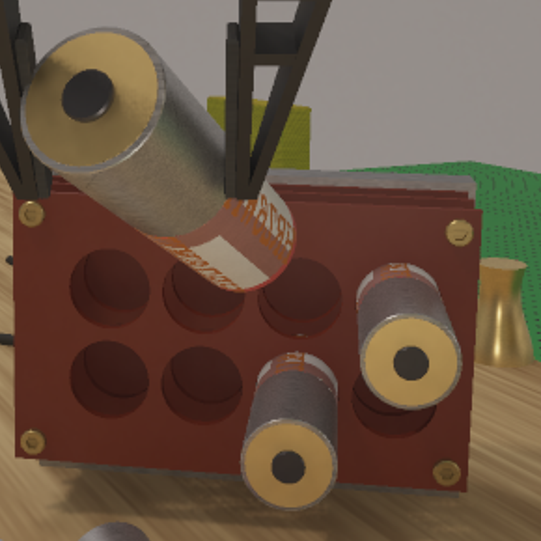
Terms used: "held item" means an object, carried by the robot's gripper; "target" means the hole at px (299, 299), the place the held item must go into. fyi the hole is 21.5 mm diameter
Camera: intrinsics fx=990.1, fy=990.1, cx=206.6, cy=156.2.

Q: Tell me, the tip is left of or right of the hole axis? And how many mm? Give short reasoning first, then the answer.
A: Tip at [244, 238], hole at [299, 299]
Gap along the axis ≈ 59.3 mm
Pushed straight in, it lands at [266, 188]
Its miss has a component of 34.7 px left
Scale that way ≈ 3.96 px/mm
Offset = 34.7 / 3.96 = 8.8 mm
Answer: 8.8 mm left
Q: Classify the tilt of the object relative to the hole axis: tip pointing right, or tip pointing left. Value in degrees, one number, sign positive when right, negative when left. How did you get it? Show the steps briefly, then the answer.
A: Tip at [244, 238]
50 mm back along its center line: [147, 150]
If it were straight, that would be at [211, 313]
The difference has a component of 70.8 px left
At about 6.77 px/mm, that's 70.8 / 6.77 = 10.5 mm
Its back end leans asin(10.5 / 50) = 12° that way, so its tip points right
Answer: 12
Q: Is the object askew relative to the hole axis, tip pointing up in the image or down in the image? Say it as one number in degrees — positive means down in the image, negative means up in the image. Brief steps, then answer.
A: Tip at [244, 238]
50 mm back along its center line: [147, 150]
If it were straight, that would be at [211, 313]
The difference has a component of 151.8 px up in the image
At about 6.72 px/mm, that's 151.8 / 6.72 = 22.6 mm
Its back end leans asin(22.6 / 50) = 27° that way, so its tip points down in the image
Answer: 27
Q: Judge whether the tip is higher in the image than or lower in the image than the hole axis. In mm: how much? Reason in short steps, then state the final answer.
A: Tip at [244, 238], hole at [299, 299]
Gap along the axis ≈ 59.3 mm
Pushed straight in, it lands at [266, 188]
Its miss has a component of 109.6 px up in the image
Scale that way ≈ 3.87 px/mm
Offset = 109.6 / 3.87 = 28.3 mm
Answer: 28.3 mm higher
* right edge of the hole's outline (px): [342, 300]
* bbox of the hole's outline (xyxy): [257, 258, 342, 339]
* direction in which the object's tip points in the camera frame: [0.32, 0.34, 0.89]
